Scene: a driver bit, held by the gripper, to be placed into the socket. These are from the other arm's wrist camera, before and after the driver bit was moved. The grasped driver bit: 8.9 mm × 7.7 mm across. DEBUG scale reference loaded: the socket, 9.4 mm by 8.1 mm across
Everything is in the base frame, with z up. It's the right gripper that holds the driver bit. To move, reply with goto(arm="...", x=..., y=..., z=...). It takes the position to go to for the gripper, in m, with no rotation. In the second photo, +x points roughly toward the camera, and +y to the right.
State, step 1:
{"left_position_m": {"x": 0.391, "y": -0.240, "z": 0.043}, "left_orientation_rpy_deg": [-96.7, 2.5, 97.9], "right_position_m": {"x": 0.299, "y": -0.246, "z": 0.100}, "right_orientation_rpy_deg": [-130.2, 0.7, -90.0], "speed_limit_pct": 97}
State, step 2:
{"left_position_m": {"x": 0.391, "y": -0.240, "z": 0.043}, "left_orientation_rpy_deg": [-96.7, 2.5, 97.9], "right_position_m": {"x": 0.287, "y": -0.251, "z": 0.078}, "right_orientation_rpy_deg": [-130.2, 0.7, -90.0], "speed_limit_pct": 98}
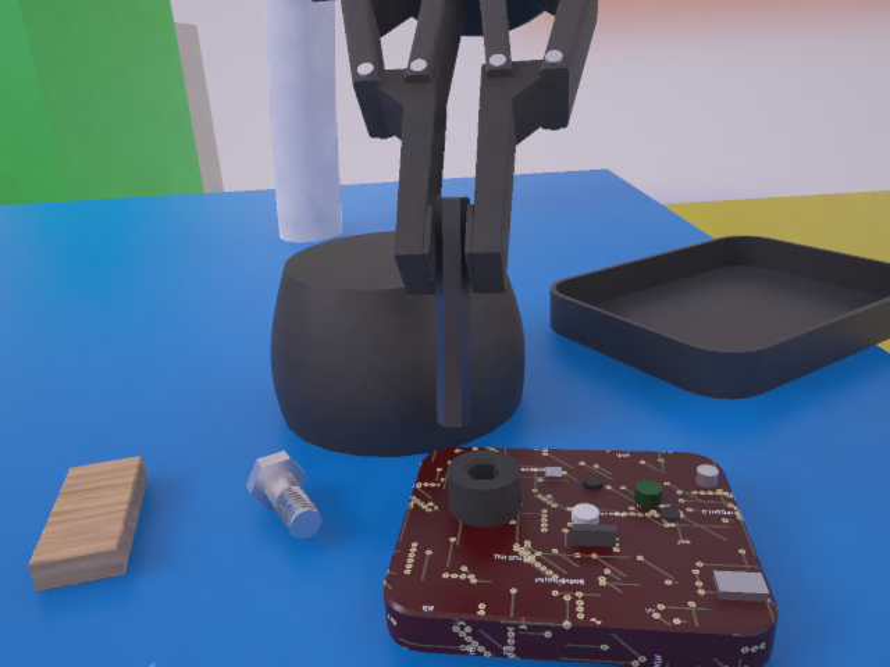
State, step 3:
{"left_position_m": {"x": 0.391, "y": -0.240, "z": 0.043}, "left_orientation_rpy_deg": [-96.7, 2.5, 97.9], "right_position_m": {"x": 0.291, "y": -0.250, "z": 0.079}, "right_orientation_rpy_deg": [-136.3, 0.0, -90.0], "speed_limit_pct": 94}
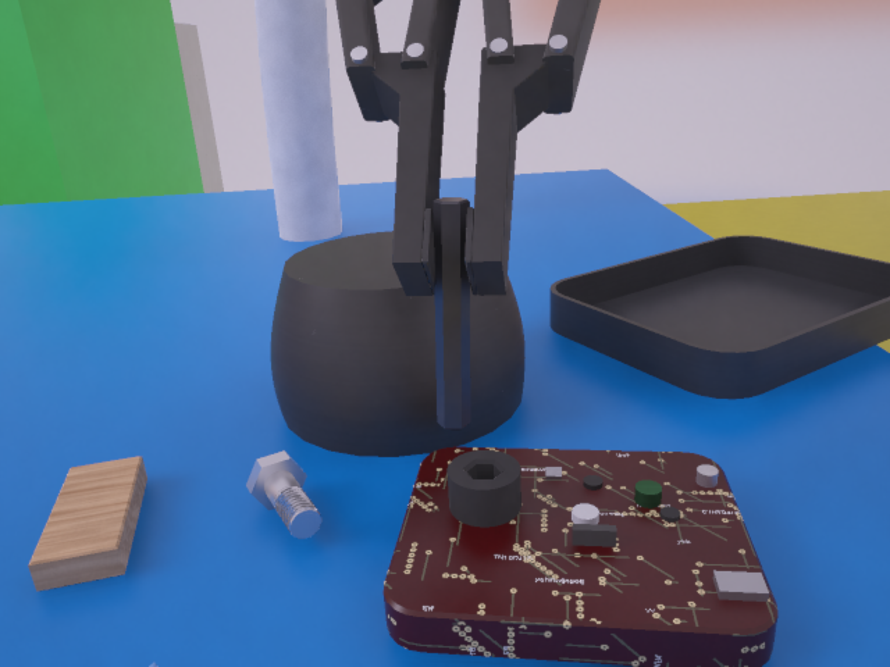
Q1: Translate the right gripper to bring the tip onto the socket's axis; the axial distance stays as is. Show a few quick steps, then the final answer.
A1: Now at {"x": 0.291, "y": -0.250, "z": 0.079}
Move by {"x": 0.000, "y": 0.008, "z": 0.000}
x: 0.291 + 0.000 = 0.291
y: -0.250 + 0.008 = -0.242
z: 0.079 + 0.000 = 0.079
So: goto(arm="right", x=0.291, y=-0.242, z=0.079)
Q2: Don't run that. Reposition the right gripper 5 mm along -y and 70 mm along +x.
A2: goto(arm="right", x=0.361, y=-0.255, z=0.079)
